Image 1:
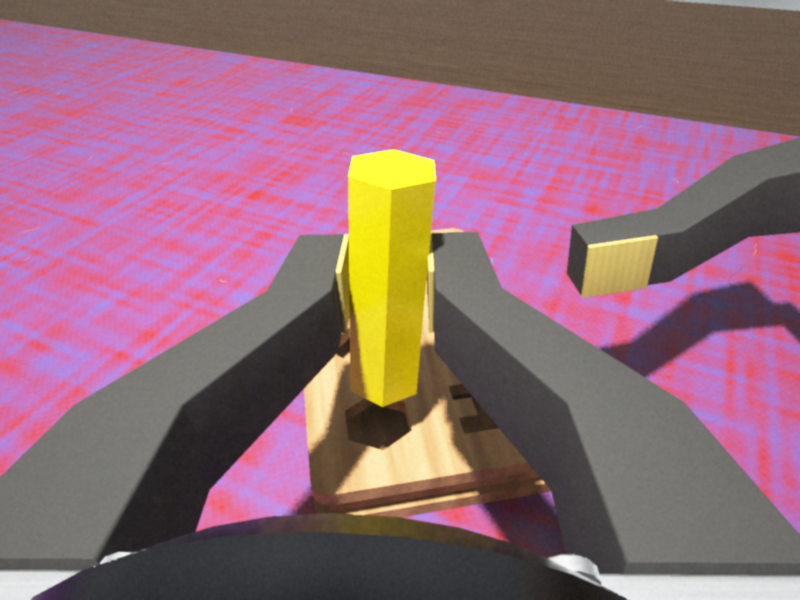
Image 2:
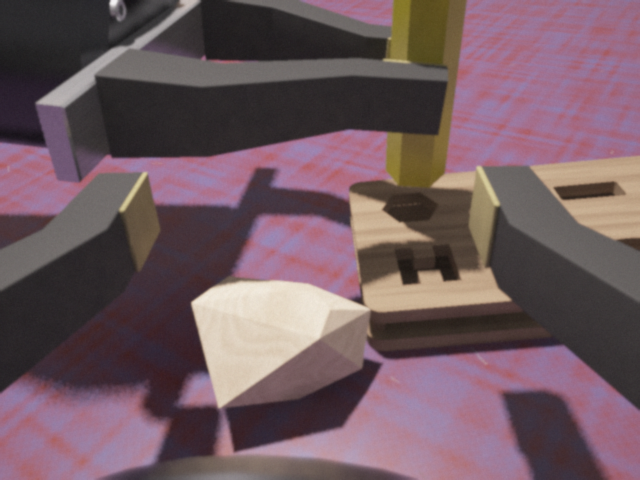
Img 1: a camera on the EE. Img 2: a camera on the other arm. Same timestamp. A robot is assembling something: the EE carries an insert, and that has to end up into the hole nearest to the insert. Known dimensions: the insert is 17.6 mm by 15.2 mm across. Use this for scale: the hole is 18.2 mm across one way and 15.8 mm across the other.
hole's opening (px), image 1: [377, 420]
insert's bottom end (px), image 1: [384, 379]
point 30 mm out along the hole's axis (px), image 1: [373, 333]
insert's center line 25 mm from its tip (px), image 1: [387, 293]
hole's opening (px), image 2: [410, 207]
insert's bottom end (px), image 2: [414, 172]
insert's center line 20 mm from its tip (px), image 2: [420, 111]
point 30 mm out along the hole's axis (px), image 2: [411, 119]
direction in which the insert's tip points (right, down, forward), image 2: [0.04, 0.76, 0.65]
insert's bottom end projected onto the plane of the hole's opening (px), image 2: [414, 210]
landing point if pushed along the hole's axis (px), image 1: [385, 416]
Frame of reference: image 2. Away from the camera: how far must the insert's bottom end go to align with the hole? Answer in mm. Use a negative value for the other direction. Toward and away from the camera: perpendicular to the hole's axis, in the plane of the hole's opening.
1.9
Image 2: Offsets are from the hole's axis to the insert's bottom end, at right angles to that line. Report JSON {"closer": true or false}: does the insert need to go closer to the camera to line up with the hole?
{"closer": false}
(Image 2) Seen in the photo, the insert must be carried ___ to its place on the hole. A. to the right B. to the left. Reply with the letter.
B
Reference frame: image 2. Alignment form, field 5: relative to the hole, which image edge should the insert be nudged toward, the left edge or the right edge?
Left edge
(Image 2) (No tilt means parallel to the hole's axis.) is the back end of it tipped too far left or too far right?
right
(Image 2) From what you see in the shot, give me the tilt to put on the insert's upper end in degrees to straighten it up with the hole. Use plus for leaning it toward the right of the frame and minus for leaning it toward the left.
-3.2°
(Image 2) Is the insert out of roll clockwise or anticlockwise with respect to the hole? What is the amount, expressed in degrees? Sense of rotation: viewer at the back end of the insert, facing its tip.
11.5° clockwise
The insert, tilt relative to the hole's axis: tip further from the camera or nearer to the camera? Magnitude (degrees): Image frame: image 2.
3.0° further
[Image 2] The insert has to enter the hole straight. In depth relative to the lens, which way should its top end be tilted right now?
Away from the lens
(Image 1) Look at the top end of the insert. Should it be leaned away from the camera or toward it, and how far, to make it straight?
Toward the camera, 3.0 degrees
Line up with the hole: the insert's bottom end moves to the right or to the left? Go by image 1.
left
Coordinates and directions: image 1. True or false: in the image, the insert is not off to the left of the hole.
True
